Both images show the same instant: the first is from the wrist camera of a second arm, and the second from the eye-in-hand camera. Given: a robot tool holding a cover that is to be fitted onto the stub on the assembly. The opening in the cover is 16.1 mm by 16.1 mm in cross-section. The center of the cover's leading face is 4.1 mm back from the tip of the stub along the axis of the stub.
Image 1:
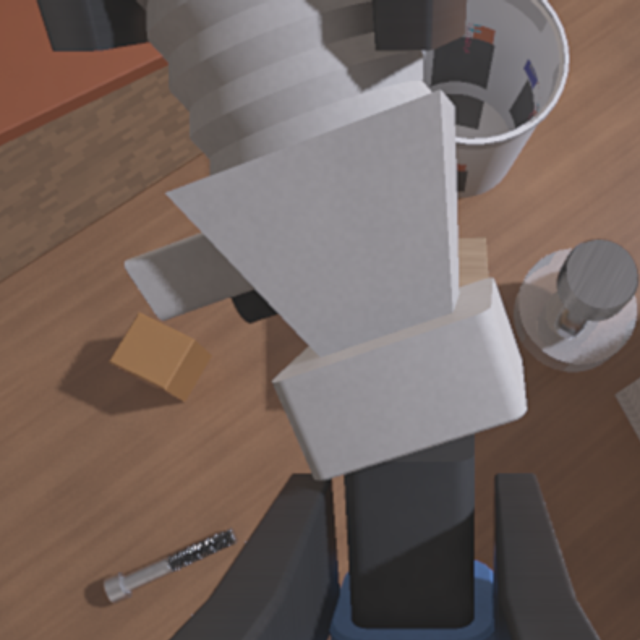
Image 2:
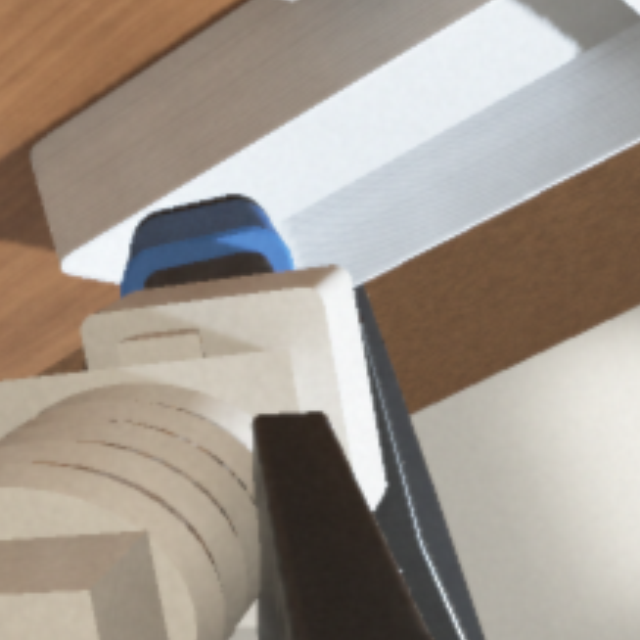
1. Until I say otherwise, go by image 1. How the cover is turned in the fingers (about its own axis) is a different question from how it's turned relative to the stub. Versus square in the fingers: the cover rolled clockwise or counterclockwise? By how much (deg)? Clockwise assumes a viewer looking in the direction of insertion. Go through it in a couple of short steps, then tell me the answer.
Across its leading end, its midline runs from (335,445) to (524,384)
Square in the fingers, that would run from (338,440) to (523,388)
So it's rolled about 8° counterclockwise
So: 8° counterclockwise

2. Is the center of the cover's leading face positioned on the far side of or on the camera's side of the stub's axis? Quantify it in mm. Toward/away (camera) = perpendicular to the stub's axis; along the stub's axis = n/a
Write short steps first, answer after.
Leading end at (428,415), stub at (412,438)
Gap along the axis ≈ 4.1 mm
Pushed straight on, it lands at (428,447)
Its miss has a component of 9.7 px towards the camera
Scale that way ≈ 2.84 px/mm
Offset = 9.7 / 2.84 = 3.4 mm
So: 3.4 mm to the camera's side

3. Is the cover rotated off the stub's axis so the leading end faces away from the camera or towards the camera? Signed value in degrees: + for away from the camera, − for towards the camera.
-2

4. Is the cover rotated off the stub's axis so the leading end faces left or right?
right

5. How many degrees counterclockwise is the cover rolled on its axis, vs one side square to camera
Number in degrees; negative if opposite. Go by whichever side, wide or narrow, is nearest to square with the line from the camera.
-11

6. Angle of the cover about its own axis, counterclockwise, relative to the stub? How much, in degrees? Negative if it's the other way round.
-2

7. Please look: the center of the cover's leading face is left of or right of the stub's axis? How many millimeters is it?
2.0 mm right

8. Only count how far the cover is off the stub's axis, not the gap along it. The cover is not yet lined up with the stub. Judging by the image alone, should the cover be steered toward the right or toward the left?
Toward the left
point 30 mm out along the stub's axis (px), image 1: (405,193)
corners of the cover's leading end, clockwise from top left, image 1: (353,414), (521,359), (527,417), (311,485)
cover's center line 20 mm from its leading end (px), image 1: (368,257)
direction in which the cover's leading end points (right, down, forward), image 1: [0.33, 0.91, 0.26]
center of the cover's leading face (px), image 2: (252,393)
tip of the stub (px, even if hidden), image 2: (222,360)
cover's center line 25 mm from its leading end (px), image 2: (173,469)
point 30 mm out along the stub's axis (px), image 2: (234,430)
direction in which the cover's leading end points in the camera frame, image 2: [0.33, -0.20, 0.92]
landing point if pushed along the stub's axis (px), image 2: (250,384)

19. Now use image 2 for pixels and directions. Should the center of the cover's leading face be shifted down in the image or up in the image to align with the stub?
up

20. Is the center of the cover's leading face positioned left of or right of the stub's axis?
right

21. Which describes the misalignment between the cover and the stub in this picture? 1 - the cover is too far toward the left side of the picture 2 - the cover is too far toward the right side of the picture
2
